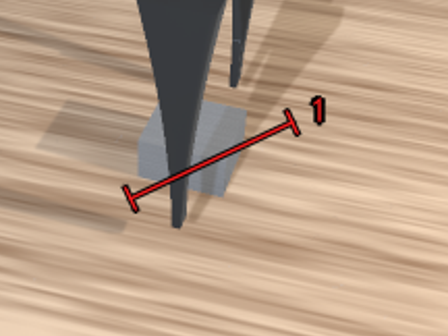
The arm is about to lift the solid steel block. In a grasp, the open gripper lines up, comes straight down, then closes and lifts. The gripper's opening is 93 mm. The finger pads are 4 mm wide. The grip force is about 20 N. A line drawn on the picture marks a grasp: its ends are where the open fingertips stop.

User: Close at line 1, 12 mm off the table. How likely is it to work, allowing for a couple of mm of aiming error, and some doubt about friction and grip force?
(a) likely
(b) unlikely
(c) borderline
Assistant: b
